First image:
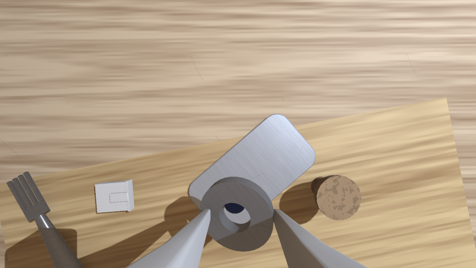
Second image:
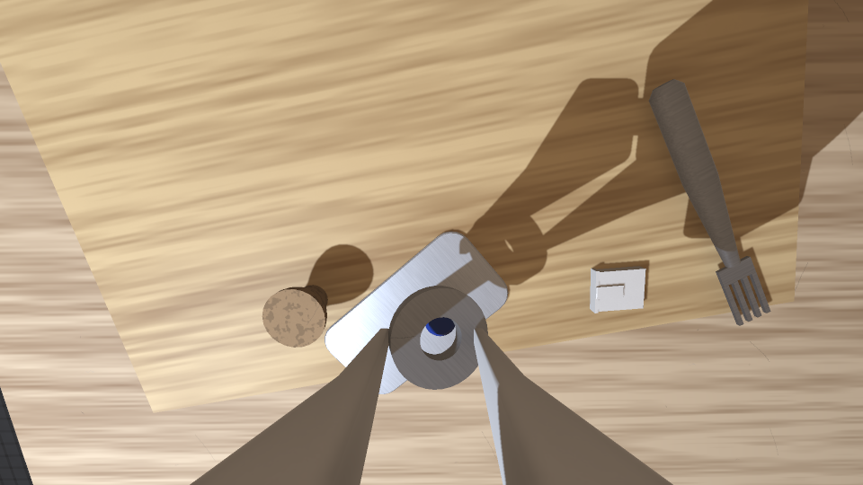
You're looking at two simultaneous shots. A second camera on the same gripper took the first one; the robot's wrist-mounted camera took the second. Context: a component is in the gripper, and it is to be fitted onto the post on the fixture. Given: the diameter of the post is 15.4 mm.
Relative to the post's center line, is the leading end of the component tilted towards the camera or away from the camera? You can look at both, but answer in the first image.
towards
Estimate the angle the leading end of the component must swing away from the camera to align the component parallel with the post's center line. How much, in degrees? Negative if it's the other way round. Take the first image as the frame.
+11
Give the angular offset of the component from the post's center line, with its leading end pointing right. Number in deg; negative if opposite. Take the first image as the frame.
+15
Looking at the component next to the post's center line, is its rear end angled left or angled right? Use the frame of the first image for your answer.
left
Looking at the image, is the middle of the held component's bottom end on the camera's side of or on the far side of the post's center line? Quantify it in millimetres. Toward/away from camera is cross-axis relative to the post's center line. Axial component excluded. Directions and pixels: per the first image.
0.1 mm to the camera's side
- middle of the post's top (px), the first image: (234, 203)
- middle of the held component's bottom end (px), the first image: (237, 209)
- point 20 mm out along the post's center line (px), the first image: (234, 218)
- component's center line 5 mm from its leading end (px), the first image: (235, 215)
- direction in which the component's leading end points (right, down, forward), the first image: [0.26, -0.18, 0.95]
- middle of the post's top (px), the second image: (440, 323)
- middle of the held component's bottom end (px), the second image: (436, 333)
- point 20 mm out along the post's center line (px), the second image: (441, 345)
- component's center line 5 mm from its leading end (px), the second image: (439, 337)
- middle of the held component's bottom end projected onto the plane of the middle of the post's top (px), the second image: (436, 323)
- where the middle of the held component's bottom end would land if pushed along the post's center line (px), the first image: (237, 203)
